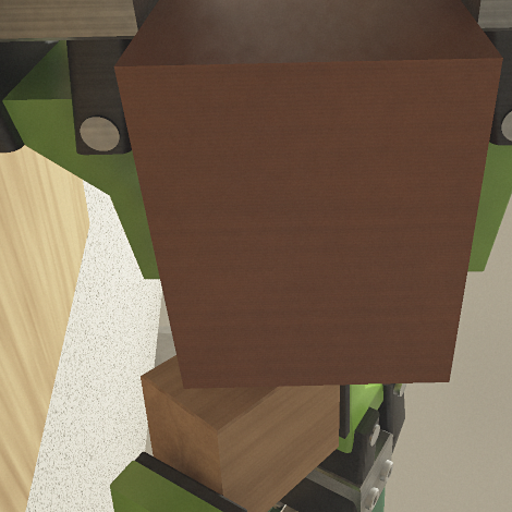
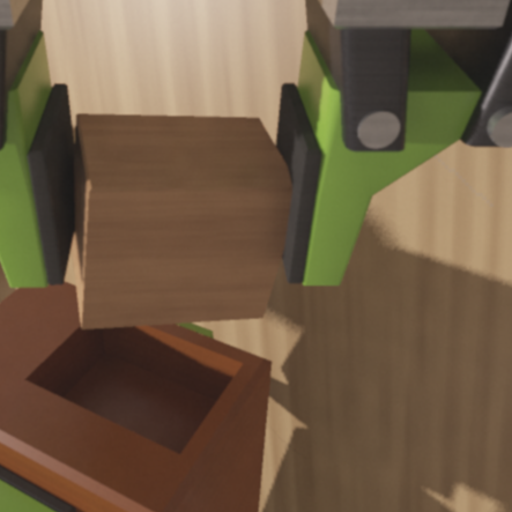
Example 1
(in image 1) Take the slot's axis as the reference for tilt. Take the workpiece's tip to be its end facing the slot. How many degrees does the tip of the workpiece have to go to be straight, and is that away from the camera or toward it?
9°, toward the camera
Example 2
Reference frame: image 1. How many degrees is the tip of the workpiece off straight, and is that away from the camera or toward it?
9°, away from the camera
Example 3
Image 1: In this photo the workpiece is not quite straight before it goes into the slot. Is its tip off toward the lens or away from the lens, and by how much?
Away from the lens, 9°
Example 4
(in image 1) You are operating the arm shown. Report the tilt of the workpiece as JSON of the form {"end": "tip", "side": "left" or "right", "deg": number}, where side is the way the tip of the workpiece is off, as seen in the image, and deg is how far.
{"end": "tip", "side": "right", "deg": 2}
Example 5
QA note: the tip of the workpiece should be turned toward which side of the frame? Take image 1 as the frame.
Left
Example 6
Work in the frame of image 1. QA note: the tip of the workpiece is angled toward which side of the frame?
Right
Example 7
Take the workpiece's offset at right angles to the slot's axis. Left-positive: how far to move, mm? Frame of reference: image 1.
-8.9 mm
